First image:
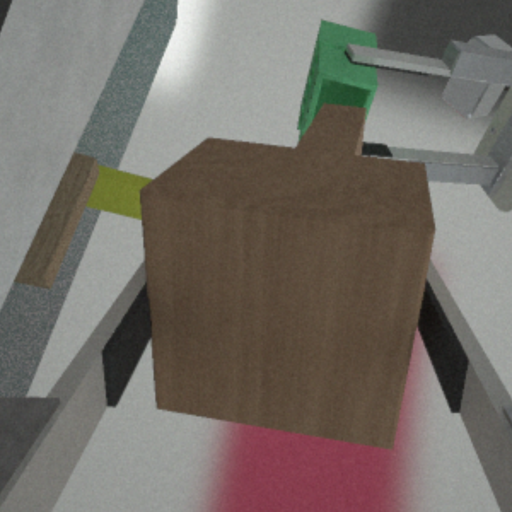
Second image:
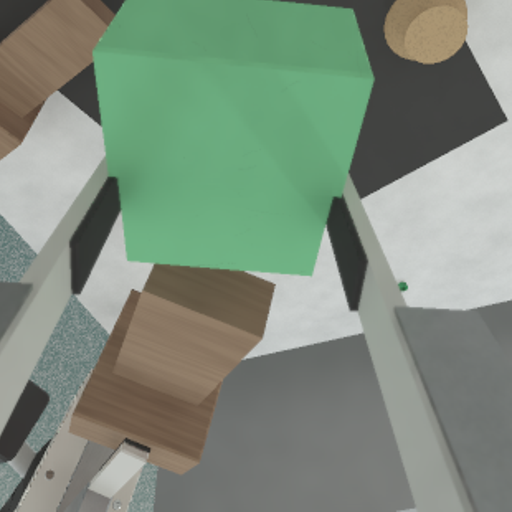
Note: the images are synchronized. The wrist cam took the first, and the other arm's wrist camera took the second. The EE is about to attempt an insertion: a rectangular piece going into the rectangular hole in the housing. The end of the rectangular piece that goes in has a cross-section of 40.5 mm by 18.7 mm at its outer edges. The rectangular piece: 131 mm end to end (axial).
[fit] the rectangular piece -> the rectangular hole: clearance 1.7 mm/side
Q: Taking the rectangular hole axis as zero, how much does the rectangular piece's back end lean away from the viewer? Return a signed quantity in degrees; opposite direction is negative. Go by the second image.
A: 10
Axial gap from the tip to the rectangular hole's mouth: 25.7 mm
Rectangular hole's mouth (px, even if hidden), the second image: (225, 228)
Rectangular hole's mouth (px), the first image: (334, 125)

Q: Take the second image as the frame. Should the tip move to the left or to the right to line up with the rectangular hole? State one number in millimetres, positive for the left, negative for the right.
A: -2.7

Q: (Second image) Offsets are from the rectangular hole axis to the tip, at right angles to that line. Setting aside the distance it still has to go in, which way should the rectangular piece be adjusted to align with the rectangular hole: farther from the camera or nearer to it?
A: Farther

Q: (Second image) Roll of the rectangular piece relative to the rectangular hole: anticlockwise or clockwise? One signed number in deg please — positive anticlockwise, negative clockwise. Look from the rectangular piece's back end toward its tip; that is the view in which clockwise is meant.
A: 11
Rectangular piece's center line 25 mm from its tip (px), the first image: (334, 168)
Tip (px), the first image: (340, 150)
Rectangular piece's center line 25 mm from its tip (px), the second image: (195, 315)
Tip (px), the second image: (212, 287)
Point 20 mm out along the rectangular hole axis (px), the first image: (333, 146)
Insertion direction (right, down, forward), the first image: [0.03, -0.63, 0.78]
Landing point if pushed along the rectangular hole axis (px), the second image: (215, 235)
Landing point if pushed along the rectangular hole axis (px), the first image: (341, 121)

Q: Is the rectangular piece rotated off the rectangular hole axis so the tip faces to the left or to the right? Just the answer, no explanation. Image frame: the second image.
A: Right

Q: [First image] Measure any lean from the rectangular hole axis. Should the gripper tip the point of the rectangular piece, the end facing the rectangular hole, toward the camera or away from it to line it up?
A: Toward the camera

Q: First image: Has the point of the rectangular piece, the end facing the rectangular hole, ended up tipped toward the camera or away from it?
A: Away from it
